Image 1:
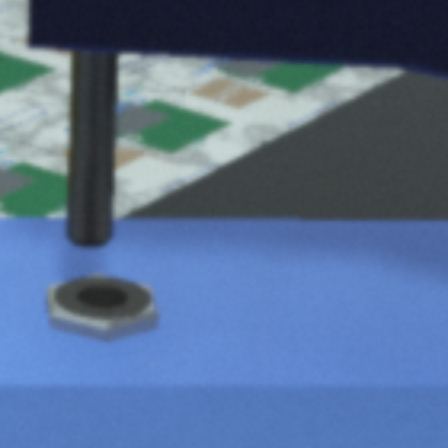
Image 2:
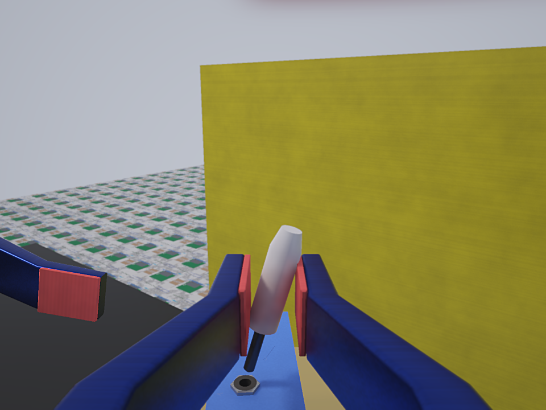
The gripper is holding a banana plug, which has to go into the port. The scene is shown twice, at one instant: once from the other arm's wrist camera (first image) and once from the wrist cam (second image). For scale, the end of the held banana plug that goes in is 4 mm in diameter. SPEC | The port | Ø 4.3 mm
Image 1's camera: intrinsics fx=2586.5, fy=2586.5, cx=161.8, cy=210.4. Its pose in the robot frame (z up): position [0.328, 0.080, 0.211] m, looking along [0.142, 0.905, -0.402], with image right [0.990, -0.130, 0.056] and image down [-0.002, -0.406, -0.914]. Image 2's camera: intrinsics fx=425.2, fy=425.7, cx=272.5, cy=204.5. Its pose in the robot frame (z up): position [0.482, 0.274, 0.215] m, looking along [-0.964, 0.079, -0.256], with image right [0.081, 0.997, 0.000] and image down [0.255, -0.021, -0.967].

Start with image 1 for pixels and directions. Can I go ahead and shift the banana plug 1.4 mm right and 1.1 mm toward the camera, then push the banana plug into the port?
No. Swing the banana plug's rear end 16 degrees toward the camera, pivoting on its leading end. Then make that move, and guide it straight in.
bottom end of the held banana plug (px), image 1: [88, 245]
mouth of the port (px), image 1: [102, 297]
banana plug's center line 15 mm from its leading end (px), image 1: [94, 66]
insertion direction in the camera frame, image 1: [-0.06, 0.91, 0.40]
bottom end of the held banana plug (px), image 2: [248, 369]
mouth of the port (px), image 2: [245, 382]
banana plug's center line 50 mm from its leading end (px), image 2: [288, 240]
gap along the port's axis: 4.3 mm
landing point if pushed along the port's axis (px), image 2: [248, 380]
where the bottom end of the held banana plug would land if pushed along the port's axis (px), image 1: [86, 291]

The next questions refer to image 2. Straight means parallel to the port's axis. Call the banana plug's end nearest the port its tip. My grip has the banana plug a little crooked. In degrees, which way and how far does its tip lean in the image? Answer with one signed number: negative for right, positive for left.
16°

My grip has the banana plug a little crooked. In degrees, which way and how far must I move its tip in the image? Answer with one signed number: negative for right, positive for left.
-16°
